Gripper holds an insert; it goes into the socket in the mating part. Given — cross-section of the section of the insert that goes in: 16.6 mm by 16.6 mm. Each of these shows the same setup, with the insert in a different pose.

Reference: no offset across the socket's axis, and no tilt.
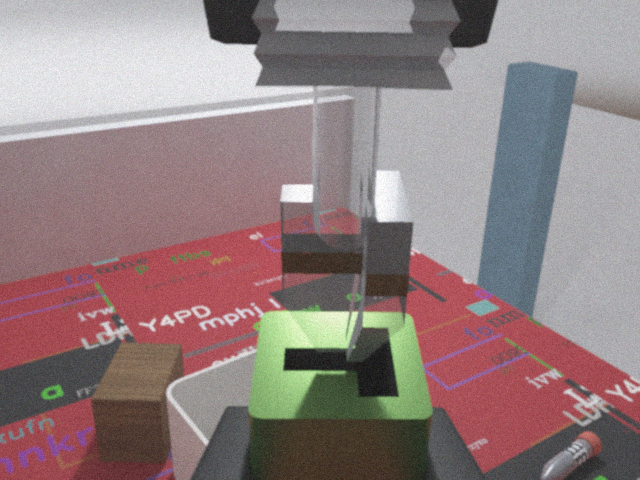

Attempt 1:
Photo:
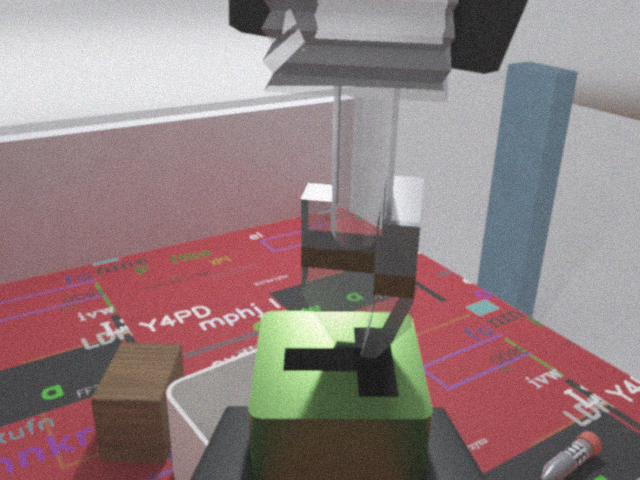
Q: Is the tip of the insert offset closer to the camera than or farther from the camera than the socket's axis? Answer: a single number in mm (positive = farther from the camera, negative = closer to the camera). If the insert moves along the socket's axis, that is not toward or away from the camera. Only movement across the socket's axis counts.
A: 4

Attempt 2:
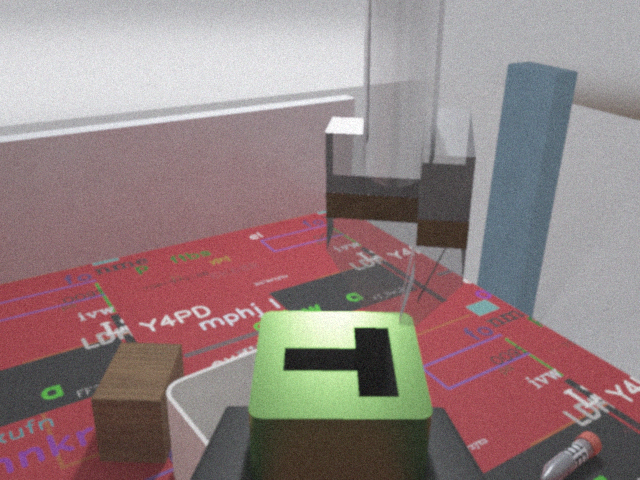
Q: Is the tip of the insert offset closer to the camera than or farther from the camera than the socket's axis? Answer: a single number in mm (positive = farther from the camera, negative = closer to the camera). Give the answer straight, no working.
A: -6
